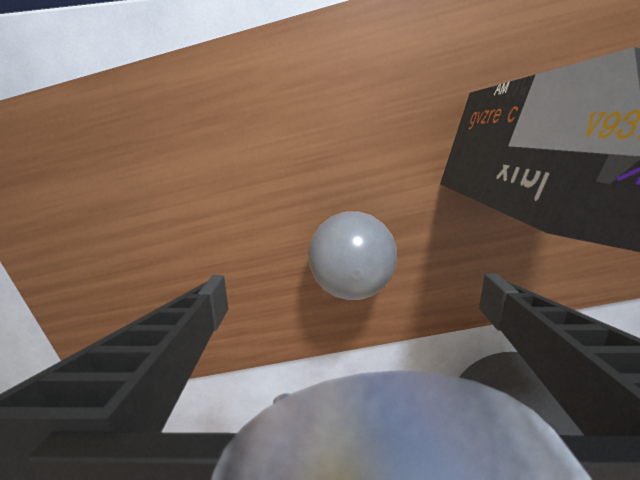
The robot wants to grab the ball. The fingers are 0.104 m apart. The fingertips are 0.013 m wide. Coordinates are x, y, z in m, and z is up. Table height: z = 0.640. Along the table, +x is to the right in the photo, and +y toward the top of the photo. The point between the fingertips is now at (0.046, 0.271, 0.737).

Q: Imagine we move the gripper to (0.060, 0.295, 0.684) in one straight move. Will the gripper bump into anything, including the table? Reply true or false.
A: true
